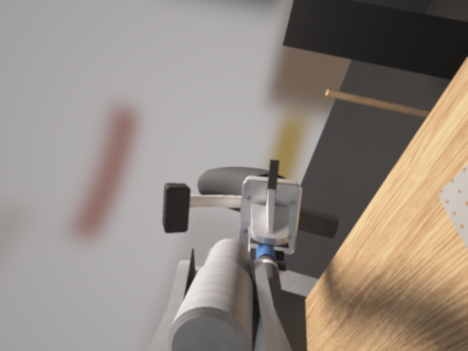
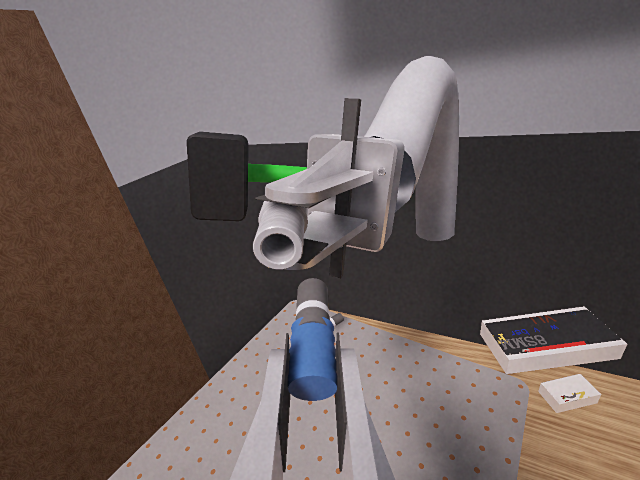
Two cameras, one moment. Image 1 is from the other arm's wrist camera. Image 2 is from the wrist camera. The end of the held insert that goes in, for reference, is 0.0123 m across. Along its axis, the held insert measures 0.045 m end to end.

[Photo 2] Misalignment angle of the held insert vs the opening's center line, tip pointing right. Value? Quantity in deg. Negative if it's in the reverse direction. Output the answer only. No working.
0
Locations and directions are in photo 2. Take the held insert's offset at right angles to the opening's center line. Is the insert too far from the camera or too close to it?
Too far from the camera, by 17.7 mm.
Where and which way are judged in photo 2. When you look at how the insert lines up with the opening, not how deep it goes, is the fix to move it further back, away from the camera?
No
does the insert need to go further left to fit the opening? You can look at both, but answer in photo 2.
yes
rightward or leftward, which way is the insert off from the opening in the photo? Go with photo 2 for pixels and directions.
rightward
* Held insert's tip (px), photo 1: [268, 289]
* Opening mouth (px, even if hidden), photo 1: [230, 257]
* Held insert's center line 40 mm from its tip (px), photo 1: [265, 252]
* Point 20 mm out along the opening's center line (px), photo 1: [234, 241]
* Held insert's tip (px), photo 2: [312, 290]
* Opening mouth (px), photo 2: [277, 249]
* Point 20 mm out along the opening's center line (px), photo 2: [271, 280]
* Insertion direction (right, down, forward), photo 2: [-0.02, -0.47, 0.88]
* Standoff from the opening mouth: 0.2 mm
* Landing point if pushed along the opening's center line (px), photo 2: [312, 289]
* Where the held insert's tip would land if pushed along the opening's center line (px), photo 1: [268, 289]
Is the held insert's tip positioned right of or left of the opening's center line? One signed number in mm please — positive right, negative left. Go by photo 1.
18.5
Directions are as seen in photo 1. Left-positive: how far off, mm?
-18.5 mm
